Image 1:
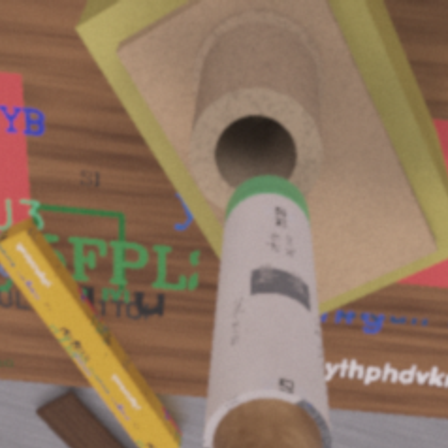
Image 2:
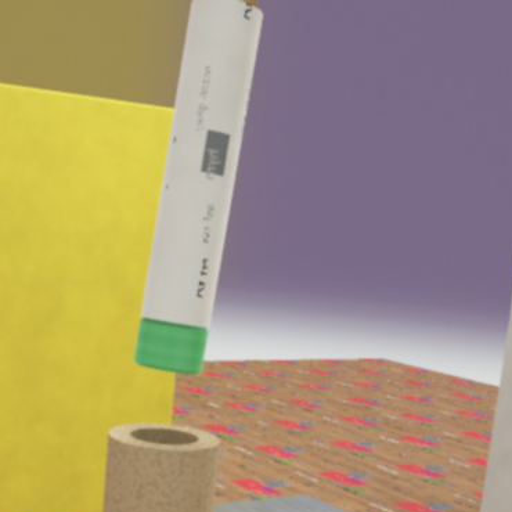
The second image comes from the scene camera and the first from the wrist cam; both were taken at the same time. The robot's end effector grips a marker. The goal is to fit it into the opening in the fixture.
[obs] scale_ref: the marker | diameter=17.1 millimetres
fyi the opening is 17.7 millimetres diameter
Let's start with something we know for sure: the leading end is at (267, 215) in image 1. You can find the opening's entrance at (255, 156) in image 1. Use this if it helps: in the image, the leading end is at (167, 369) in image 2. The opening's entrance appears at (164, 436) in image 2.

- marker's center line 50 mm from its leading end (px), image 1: (267, 324)
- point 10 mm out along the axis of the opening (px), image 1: (254, 176)
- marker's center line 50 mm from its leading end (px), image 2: (201, 164)
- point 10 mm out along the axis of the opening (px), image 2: (167, 397)
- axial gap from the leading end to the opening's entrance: 18 mm
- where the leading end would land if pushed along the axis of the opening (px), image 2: (161, 440)
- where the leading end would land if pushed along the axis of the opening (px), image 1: (268, 176)

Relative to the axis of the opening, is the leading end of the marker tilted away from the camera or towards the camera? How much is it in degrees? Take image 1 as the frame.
away, 7°

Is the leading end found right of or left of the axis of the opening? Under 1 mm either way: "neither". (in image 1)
right

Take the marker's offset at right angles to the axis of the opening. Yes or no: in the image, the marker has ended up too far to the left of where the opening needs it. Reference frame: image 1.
No

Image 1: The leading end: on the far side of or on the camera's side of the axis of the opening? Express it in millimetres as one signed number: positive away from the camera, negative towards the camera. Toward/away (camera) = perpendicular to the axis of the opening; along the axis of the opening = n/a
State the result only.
4

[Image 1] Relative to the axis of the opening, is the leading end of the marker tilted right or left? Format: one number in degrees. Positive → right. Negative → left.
0
